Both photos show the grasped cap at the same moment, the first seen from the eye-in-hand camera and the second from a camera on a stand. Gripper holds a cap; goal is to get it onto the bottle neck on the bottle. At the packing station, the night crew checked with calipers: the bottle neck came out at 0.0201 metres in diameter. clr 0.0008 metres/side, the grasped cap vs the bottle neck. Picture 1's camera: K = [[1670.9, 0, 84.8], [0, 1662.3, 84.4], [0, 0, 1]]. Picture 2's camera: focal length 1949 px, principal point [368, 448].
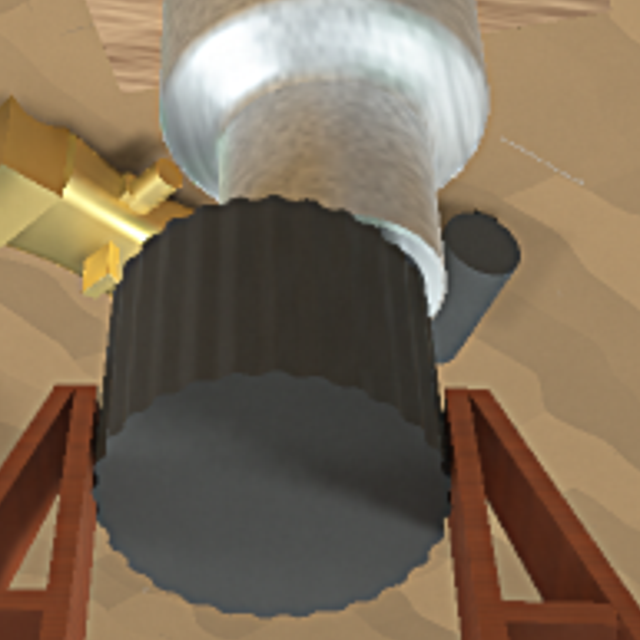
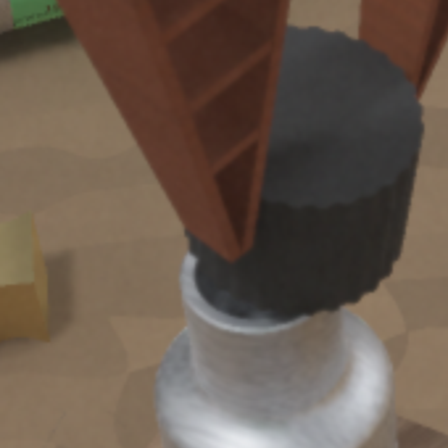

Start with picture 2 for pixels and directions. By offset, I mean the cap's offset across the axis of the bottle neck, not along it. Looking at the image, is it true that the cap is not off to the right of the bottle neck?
No

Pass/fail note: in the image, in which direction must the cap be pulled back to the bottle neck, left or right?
Left

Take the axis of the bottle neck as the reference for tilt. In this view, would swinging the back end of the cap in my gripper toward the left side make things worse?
No

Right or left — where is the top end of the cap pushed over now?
It is pushed over to the right.

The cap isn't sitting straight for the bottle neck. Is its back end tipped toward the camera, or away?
Toward

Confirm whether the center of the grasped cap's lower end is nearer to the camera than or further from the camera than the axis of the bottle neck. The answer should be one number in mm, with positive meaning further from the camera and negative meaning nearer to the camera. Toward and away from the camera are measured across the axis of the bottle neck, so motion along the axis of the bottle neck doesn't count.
+3.0

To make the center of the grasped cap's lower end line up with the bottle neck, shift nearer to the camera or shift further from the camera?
Nearer
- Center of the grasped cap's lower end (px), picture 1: [268, 319]
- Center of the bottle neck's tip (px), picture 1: [331, 291]
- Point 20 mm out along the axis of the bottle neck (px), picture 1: [341, 485]
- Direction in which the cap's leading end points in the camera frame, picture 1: [0.08, -0.56, 0.83]
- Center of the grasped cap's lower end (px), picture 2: [294, 225]
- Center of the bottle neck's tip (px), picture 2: [259, 269]
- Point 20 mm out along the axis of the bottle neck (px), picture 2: [245, 153]
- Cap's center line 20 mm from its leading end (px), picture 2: [305, 118]
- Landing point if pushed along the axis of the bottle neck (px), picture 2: [296, 248]
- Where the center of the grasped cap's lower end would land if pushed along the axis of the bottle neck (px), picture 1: [267, 282]

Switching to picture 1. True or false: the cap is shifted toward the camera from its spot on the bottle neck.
True
